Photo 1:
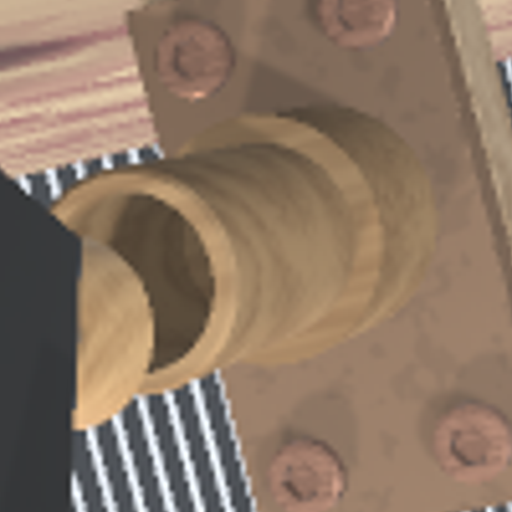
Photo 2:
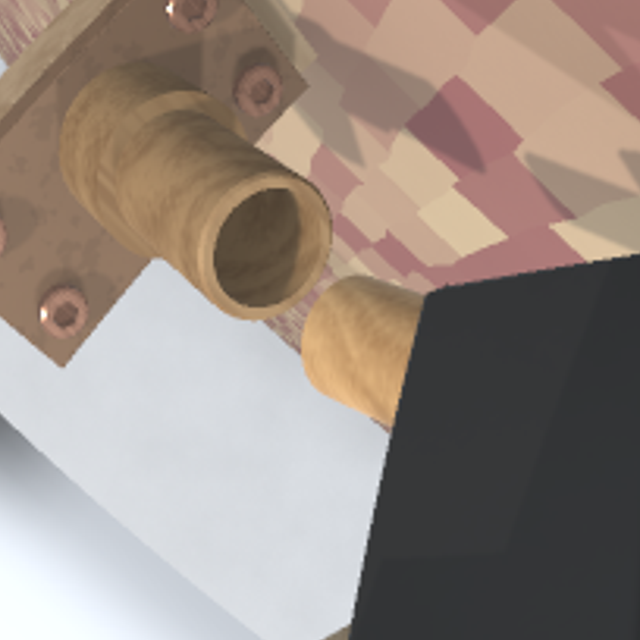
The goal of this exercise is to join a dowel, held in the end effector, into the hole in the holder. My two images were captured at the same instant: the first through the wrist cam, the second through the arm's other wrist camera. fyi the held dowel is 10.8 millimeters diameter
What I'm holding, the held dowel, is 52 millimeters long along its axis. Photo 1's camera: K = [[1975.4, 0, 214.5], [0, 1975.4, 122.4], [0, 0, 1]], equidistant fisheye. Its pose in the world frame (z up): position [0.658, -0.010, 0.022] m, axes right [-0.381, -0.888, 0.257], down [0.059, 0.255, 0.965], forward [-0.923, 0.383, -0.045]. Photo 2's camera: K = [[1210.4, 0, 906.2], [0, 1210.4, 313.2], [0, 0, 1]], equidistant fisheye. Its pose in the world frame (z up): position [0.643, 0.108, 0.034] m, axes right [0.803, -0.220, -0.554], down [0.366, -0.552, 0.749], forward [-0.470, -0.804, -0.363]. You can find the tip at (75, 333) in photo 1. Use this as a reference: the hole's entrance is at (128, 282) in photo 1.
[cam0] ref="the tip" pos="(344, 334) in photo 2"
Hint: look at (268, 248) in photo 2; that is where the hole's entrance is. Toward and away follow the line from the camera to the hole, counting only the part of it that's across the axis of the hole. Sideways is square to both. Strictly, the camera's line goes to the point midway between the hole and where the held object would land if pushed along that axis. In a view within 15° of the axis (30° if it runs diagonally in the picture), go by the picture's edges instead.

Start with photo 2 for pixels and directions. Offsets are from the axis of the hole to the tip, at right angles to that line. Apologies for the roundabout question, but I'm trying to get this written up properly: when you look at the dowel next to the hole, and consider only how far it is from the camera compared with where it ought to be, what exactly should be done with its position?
Move it closer to the camera
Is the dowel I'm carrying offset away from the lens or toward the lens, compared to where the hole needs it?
It's offset away from the lens.
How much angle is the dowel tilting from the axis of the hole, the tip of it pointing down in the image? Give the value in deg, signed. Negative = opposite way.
10
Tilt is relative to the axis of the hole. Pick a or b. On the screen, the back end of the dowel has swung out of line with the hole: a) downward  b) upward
b
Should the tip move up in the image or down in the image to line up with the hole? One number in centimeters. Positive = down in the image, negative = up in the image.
-0.2
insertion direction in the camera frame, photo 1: [0.38, -0.06, 0.92]
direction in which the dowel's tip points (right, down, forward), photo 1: [0.43, 0.10, 0.90]
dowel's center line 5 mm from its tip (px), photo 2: (380, 349)
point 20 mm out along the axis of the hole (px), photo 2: (379, 331)
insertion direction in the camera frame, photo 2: [-0.80, -0.37, 0.47]
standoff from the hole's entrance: 1.4 cm
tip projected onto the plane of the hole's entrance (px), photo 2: (273, 279)
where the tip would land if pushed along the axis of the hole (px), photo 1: (173, 299)
